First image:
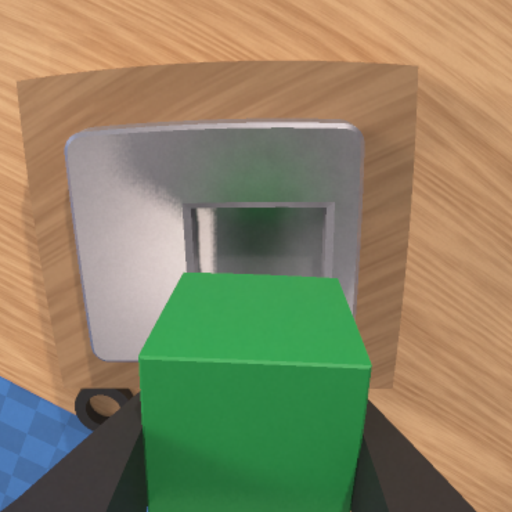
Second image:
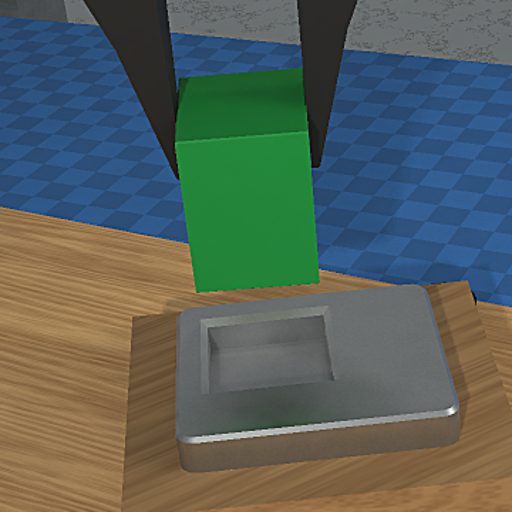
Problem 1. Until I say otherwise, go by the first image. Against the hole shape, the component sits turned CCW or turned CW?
CW
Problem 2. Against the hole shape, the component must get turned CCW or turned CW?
CCW
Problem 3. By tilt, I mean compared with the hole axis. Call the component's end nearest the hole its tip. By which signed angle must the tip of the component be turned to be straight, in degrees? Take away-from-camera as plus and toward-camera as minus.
-6°
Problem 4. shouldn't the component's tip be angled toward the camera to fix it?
yes
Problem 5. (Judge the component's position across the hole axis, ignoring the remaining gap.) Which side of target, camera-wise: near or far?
Far.
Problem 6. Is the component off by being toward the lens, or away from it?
Away from the lens, 8 mm.
